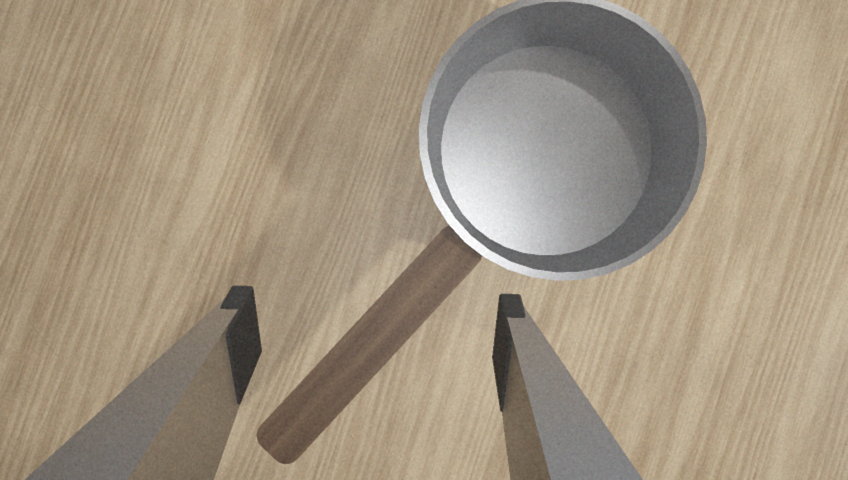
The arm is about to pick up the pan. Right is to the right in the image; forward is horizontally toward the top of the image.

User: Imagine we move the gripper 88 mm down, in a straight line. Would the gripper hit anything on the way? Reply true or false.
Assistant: false

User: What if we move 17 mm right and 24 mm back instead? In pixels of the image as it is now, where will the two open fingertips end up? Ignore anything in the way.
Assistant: [326, 417] and [563, 424]

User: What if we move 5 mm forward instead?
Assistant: [258, 298] and [495, 306]
